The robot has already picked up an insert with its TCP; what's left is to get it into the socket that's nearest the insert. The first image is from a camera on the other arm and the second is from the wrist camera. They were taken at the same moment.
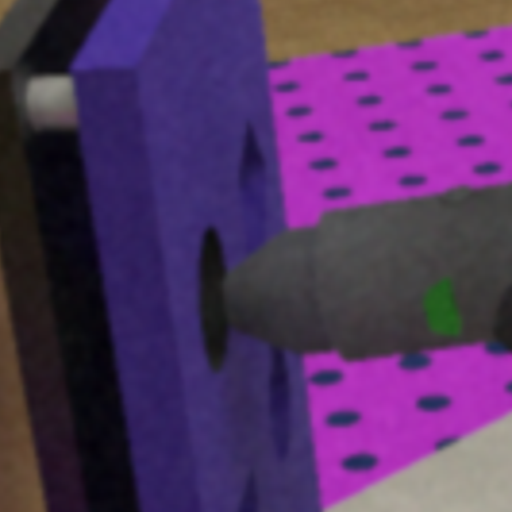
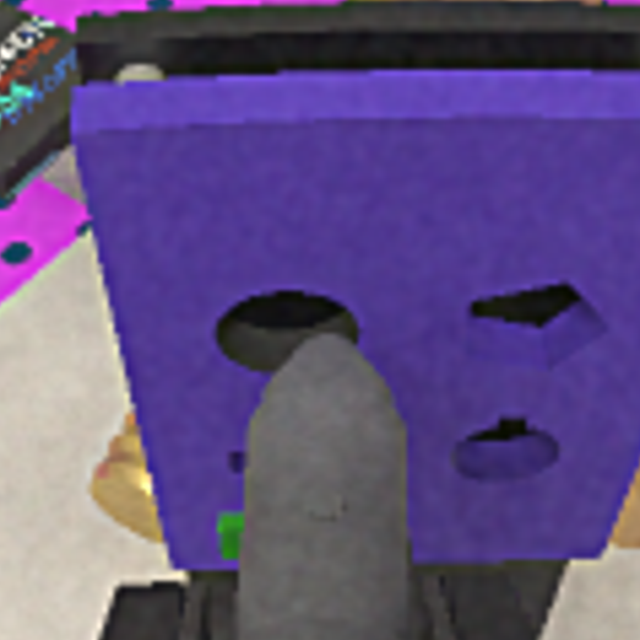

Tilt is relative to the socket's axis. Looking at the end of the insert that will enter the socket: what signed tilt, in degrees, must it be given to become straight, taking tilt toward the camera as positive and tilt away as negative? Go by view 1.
6°
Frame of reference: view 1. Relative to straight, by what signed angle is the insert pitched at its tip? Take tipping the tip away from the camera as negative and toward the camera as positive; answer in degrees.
-6°
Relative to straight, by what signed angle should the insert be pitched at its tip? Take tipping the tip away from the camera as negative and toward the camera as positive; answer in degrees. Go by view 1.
+6°
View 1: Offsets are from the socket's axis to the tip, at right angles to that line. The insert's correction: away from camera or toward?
Toward the camera.
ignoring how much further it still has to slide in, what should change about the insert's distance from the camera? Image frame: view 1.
make it closer
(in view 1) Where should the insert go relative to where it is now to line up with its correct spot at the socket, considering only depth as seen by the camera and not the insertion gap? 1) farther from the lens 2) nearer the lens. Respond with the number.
2
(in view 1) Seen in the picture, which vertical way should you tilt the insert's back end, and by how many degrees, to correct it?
Down, 6°
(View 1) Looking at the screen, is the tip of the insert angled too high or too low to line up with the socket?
Too low
